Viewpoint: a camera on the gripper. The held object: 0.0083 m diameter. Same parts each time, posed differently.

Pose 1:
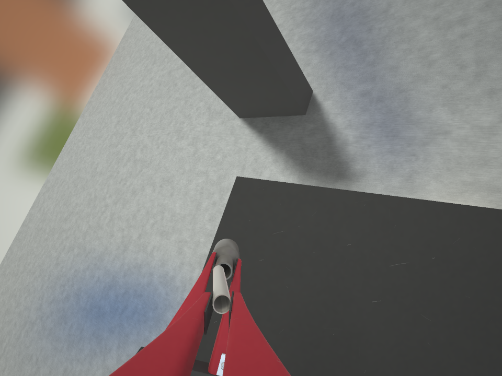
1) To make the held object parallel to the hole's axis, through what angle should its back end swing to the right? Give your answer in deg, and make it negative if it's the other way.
-4
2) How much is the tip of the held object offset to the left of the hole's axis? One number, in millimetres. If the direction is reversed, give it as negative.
3.0
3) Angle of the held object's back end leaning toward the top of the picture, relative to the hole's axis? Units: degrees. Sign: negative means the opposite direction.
5

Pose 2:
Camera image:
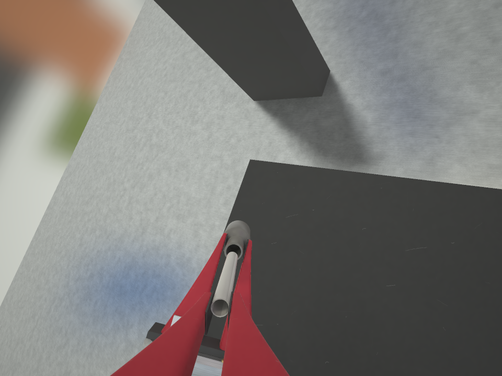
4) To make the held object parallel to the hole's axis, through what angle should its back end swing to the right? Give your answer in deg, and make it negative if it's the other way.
0
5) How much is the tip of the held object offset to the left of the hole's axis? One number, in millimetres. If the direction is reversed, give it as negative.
0.0
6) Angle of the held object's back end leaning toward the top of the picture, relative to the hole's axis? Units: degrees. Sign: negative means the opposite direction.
0

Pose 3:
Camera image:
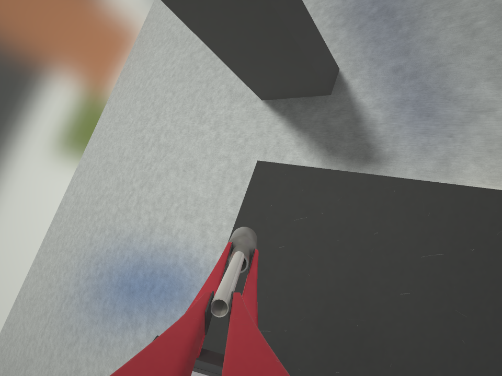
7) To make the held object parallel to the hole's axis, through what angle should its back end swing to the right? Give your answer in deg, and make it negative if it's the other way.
2
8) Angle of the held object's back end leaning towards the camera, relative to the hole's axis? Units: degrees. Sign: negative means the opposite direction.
-1
